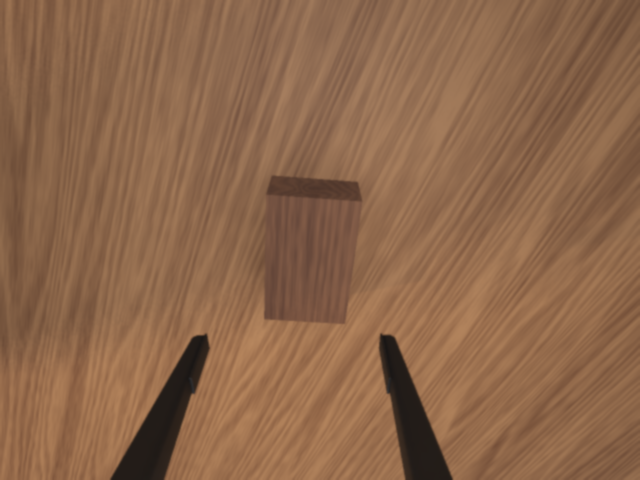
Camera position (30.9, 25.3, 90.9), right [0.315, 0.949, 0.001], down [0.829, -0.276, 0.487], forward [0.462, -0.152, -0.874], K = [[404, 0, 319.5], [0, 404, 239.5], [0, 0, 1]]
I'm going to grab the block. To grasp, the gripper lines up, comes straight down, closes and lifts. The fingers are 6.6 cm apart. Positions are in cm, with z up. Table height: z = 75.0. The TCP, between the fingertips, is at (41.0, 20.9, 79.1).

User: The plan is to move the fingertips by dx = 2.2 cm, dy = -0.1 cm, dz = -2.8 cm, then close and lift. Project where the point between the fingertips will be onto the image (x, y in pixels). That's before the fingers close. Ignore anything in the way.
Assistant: (312, 333)

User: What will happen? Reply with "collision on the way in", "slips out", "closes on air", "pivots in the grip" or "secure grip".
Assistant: closes on air
